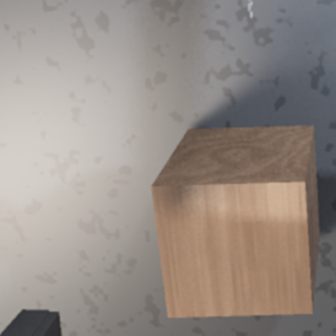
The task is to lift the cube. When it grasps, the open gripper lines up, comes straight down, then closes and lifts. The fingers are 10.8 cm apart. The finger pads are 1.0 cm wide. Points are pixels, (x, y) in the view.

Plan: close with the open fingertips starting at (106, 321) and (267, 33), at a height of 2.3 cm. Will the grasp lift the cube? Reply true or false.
false
